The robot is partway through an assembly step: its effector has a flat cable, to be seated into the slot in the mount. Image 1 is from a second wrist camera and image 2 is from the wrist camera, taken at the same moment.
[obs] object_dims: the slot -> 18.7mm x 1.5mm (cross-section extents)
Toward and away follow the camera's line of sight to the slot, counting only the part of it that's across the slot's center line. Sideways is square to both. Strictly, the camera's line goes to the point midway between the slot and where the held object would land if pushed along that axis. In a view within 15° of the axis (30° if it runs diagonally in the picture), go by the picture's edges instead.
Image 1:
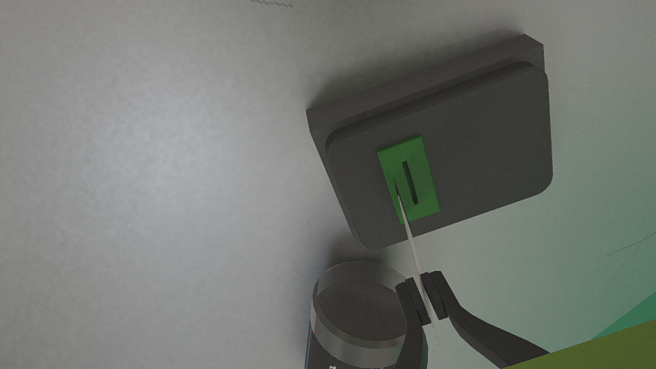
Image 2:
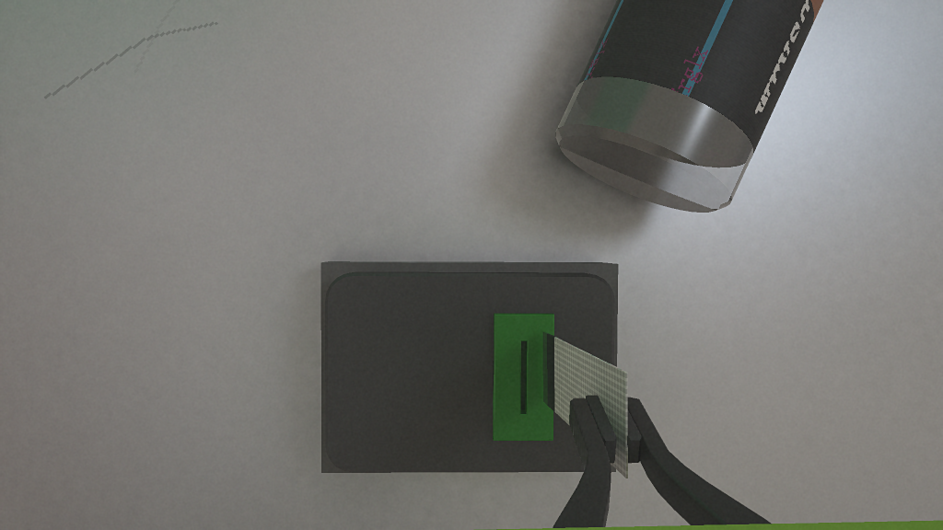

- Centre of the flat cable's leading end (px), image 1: (400, 198)
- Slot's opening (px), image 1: (410, 183)
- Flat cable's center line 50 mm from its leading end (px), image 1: (430, 317)
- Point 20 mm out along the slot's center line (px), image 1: (429, 218)
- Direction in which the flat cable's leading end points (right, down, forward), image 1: [-0.01, -0.57, 0.82]
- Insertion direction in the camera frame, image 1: [-0.12, -0.53, 0.84]
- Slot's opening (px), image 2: (524, 377)
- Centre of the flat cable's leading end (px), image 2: (544, 366)
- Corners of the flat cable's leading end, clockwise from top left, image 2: (542, 332), (544, 332), (545, 400), (543, 400)
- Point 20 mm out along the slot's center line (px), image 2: (533, 397)
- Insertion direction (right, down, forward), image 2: [-0.02, -0.03, 1.00]
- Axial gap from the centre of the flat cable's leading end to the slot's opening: 1.5 mm
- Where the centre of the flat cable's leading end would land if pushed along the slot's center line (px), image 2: (543, 365)
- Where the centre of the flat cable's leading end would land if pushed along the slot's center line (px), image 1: (399, 195)
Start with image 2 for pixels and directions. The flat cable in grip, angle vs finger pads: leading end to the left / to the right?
Left
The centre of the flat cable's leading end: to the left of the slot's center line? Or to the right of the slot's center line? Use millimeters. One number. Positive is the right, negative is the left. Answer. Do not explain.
4.9
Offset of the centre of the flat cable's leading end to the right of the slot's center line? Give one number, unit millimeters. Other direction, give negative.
4.9
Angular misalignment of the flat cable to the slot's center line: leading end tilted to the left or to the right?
Left
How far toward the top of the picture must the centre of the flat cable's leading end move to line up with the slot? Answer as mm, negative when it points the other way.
-3.2
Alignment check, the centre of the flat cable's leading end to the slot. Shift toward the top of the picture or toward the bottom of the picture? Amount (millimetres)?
Down, 3.2 mm
